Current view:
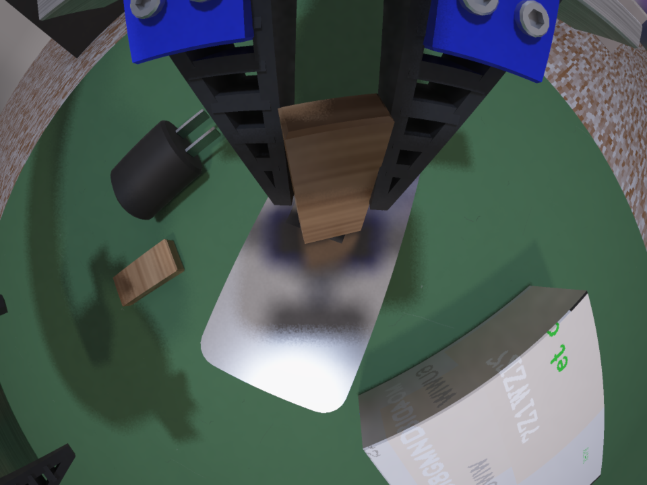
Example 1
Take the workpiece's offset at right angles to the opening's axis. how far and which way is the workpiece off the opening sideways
3.3 mm right

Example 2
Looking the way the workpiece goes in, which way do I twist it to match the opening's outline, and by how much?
Clockwise, 36°

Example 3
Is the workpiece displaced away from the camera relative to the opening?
No

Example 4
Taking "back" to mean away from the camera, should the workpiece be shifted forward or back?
back

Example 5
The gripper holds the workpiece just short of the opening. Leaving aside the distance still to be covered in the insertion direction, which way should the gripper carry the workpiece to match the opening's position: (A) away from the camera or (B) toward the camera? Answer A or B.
A

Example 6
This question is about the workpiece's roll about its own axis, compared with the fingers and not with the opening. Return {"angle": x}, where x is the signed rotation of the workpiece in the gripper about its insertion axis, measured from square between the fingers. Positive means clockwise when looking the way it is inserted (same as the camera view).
{"angle": -17}

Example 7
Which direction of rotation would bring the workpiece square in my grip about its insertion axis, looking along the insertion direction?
Clockwise
